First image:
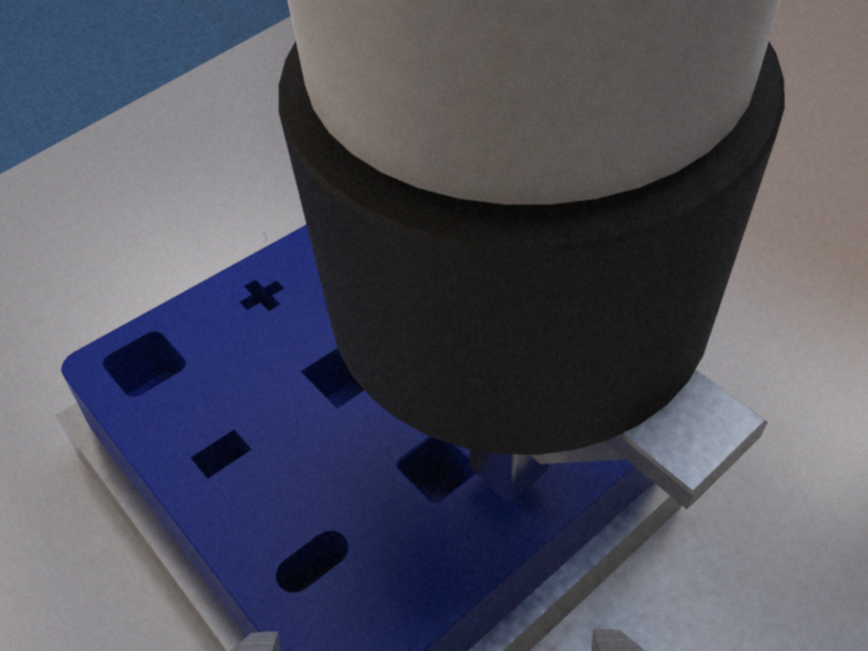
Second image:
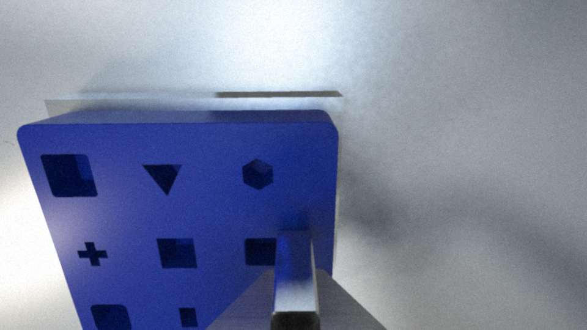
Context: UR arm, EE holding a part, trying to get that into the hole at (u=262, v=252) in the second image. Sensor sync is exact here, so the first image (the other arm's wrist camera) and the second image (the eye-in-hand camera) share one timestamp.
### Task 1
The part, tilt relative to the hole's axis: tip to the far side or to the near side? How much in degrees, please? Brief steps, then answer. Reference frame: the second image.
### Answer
Tip at (294, 244)
30 mm back along its center line: (295, 298)
If it were straight, that would be at (294, 296)
The difference has a component of 2.2 px to the far side
At about 2.27 px/mm, that's 2.2 / 2.27 = 1.0 mm
Its rear end leans asin(1.0 / 30) = 2° that way, so its tip points to the near side
Final answer: 2° to the near side

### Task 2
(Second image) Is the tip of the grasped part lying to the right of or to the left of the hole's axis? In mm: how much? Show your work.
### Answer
Tip at (294, 244), hole at (262, 252)
Gap along the axis ≈ 7.3 mm
Pushed straight in, it lands at (294, 234)
Its miss has a component of 30.8 px right
Scale that way ≈ 2.16 px/mm
Offset = 30.8 / 2.16 = 14.3 mm
Final answer: 14.3 mm right

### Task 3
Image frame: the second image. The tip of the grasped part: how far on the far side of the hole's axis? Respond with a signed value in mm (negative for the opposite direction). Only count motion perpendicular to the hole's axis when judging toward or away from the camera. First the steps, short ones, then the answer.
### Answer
The second image: tip at (294, 244), hole at (262, 252)
The first image: tip at (508, 467), hole at (437, 465)
Let g be the gap along the axis, d the offset away from the second image's camera, and s the offset to the right in the second image
s ≈ 14.3 mm
In the second image it looks -5.3 mm out along the axis: 0.61 g + 0.79 d - 0.06 s = -5.3
In the first image it looks 0.1 mm out along the axis: 0.52 g - 0.52 d - 0.67 s = 0.1
Solving: g = 7.3 mm, d = -11.3 mm
Final answer: -11.3
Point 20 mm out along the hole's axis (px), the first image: (438, 421)
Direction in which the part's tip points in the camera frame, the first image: [0.01, 0.63, 0.78]
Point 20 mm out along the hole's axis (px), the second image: (257, 283)
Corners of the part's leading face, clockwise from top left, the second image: (278, 231), (310, 231), (309, 256), (279, 257)
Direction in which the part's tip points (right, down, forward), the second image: [-0.01, -0.38, 0.92]
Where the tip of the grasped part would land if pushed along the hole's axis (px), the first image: (506, 482)
